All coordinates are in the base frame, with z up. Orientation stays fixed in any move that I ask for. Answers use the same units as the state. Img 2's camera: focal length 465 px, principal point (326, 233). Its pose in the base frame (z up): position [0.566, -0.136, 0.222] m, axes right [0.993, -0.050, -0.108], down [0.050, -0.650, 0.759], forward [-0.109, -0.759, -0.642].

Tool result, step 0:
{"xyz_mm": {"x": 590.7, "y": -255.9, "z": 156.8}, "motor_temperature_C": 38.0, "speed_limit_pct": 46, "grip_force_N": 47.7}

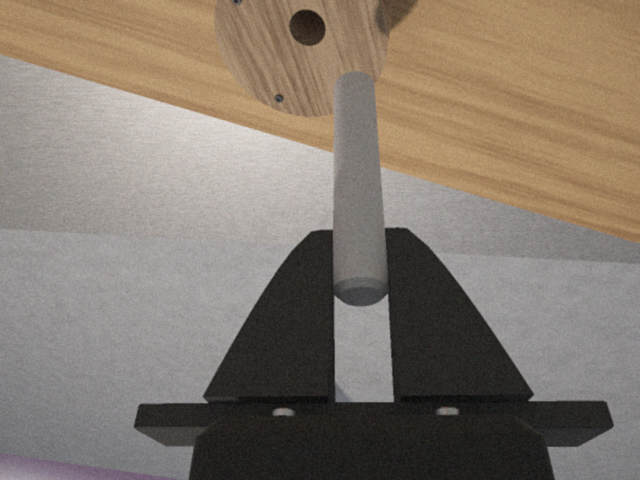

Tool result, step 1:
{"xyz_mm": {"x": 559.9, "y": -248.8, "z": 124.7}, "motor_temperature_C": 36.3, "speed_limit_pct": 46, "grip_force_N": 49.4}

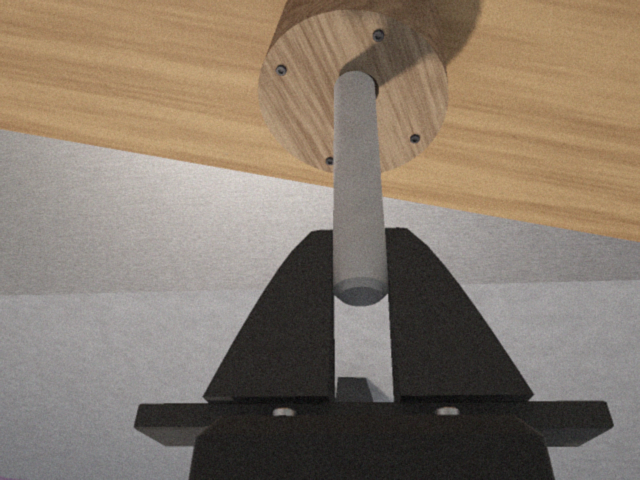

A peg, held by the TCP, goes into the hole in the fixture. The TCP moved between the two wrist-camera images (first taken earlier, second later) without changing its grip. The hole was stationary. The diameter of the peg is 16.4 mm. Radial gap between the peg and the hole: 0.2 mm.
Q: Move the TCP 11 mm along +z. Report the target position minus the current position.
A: {"x": 0.0, "y": 0.0, "z": 11.0}
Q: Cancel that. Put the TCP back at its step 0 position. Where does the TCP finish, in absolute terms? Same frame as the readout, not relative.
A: {"x": 590.7, "y": -255.9, "z": 156.8}
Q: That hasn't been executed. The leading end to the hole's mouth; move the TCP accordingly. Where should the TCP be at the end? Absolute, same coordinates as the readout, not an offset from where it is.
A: {"x": 561.7, "y": -252.5, "z": 122.5}
